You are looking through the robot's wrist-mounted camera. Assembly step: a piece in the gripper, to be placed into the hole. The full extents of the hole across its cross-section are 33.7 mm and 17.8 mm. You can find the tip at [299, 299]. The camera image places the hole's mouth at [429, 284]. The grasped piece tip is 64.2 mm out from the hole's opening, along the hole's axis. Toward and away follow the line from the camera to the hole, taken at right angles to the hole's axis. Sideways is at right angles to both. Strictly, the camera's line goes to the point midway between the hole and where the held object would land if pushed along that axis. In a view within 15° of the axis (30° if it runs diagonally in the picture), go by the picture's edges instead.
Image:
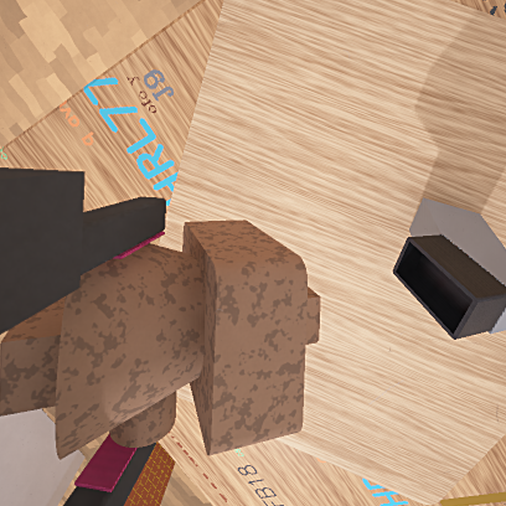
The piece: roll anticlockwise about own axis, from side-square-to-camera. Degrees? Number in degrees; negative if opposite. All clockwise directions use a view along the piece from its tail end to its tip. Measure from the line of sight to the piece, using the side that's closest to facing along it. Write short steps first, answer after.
Across its tip, its midline runs from [298, 318] to [300, 280]
Square to the camera, that would run from [302, 320] to [296, 279]
So it's rolled about 25° clockwise
=> -25
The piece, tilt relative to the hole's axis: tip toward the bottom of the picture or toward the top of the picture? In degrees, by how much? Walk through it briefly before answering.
Tip at [299, 299]
50 mm back along its center line: [144, 318]
If it were straight, that would be at [145, 321]
The difference has a component of 4.0 px toward the top of the picture
At about 3.87 px/mm, that's 4.0 / 3.87 = 1.0 mm
Its tail end leans asin(1.0 / 50) = 1° that way, so its tip points toward the bottom of the picture
=> 1 degree down
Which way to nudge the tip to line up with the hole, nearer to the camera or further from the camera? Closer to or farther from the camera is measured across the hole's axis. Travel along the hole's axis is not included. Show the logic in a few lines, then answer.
Tip at [299, 299], hole at [429, 284]
Gap along the axis ≈ 64.2 mm
Pushed straight in, it lands at [434, 279]
Its miss has a component of 5.6 px nearer to the camera
Scale that way ≈ 1.89 px/mm
Offset = 5.6 / 1.89 = 3.0 mm
=> further
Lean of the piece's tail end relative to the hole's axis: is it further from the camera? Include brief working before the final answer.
If it were straight, the piece would be seen about 61° from end-on
It's seen about 65° from end-on
Its tail end leans 65 - 61 = 4° further from the camera, so its tip points nearer to the camera
=> yes
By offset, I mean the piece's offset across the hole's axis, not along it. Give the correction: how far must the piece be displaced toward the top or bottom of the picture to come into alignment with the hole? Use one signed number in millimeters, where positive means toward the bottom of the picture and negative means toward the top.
+1.6 mm
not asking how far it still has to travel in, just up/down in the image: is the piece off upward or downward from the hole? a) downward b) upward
b
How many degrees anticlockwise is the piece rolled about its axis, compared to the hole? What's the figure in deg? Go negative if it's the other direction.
25
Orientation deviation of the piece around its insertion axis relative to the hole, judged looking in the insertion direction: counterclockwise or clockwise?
counterclockwise
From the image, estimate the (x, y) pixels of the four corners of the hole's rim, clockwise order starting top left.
[409, 241], [473, 300], [453, 334], [395, 271]
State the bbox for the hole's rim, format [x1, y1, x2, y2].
[395, 241, 473, 334]
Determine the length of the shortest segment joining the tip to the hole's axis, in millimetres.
3.4
